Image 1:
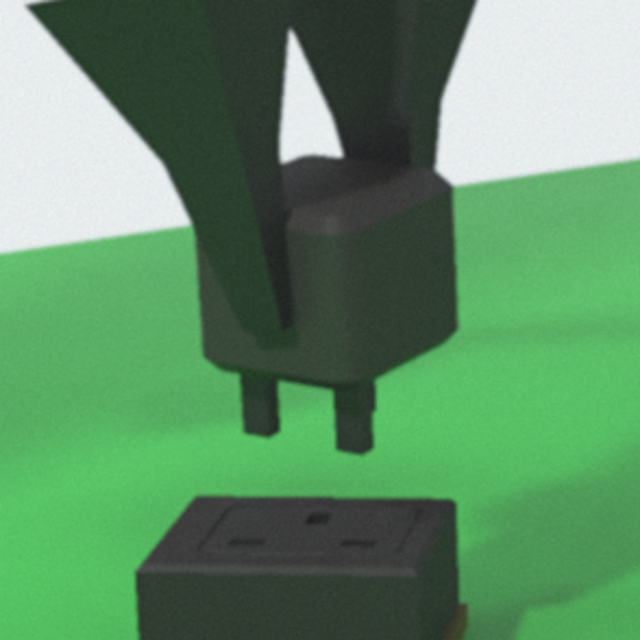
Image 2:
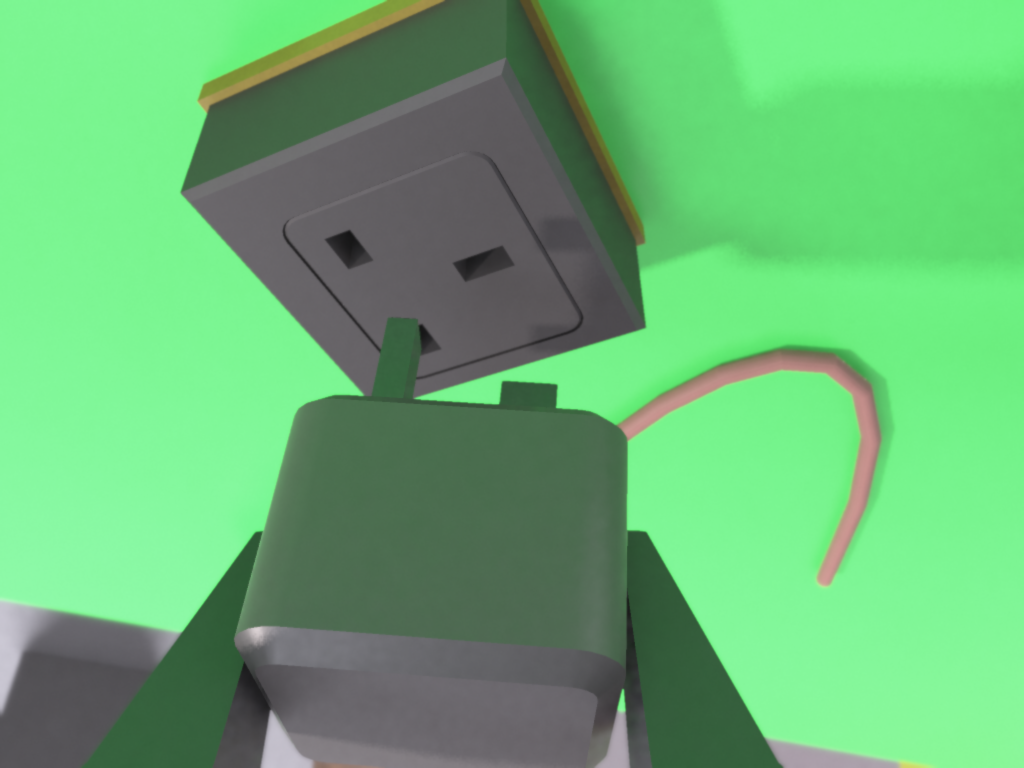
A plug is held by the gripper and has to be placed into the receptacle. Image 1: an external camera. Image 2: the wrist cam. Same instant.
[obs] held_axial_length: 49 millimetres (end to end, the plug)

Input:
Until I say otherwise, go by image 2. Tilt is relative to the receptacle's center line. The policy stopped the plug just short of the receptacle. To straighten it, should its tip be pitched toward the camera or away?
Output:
Its tip should be pitched away from the camera.

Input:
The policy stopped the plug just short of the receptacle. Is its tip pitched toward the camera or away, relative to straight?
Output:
Its tip is pitched toward the camera.

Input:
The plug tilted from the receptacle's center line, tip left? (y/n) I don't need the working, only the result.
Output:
No

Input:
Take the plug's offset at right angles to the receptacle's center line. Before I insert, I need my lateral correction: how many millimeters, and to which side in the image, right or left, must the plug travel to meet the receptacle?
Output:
6 mm, left

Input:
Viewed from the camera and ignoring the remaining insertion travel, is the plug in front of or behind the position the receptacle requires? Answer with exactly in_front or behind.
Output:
behind

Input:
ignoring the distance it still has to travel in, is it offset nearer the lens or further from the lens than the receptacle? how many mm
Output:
further from the lens, 2 mm

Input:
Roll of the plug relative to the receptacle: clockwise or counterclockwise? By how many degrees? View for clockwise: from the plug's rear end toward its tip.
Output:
24.8° clockwise
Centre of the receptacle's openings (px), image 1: [311, 529]
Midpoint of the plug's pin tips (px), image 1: [336, 428]
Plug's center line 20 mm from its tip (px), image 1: [330, 330]
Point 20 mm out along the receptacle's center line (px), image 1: [307, 430]
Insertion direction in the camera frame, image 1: [0.03, 0.96, 0.27]
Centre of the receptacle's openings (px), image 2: [439, 279]
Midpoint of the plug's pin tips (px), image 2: [477, 385]
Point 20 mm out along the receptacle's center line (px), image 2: [433, 377]
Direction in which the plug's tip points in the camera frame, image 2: [0.08, -0.79, 0.61]
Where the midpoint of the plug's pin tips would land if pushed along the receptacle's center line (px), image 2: [480, 290]
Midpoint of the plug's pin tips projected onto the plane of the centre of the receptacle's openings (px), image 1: [339, 523]

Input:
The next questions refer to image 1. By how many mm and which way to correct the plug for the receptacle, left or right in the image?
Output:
6 mm left
